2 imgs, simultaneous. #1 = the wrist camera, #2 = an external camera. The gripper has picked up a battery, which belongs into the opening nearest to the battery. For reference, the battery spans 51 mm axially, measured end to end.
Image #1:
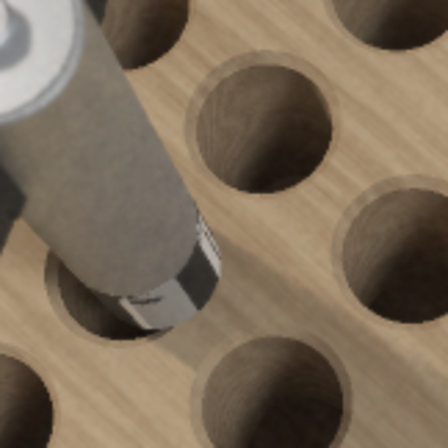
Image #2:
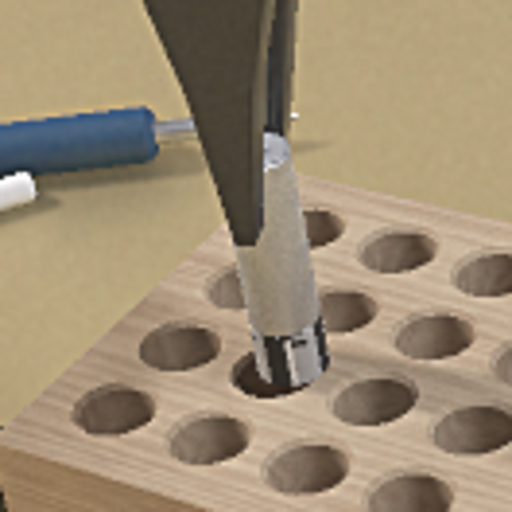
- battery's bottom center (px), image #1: [157, 267]
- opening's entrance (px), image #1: [123, 269]
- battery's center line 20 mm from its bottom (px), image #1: [106, 198]
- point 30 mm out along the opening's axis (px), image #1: [29, 155]
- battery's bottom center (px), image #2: [294, 366]
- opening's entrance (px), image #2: [275, 371]
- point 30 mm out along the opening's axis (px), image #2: [250, 244]
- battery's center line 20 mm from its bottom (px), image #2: [278, 281]
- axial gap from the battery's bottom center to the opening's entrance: 0.1 mm
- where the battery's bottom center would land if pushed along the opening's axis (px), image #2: [294, 366]
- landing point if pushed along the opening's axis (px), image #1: [157, 268]

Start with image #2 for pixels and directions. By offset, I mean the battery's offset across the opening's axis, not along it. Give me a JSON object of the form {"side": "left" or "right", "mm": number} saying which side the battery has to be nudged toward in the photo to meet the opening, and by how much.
{"side": "left", "mm": 3.9}

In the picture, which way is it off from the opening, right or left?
right

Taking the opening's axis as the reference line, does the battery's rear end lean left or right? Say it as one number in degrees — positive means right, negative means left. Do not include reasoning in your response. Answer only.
0

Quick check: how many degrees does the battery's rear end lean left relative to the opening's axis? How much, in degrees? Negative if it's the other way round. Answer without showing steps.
0

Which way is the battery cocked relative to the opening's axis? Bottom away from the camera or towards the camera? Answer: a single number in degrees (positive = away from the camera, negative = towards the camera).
0

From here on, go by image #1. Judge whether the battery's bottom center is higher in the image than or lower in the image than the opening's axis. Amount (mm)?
0.1 mm higher

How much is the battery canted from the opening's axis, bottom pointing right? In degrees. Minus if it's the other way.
0
